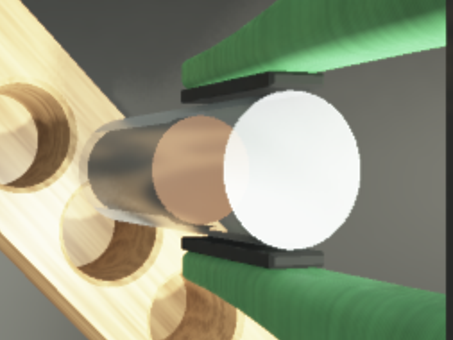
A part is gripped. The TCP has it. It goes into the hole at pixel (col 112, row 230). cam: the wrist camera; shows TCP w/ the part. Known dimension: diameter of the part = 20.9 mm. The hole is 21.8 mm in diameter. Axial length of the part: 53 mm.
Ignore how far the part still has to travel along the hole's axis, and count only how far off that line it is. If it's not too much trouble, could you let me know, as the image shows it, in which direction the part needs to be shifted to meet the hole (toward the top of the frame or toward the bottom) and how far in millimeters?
Toward the bottom of the frame, 13 mm
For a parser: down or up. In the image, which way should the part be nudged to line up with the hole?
down
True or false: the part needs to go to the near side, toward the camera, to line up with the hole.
False
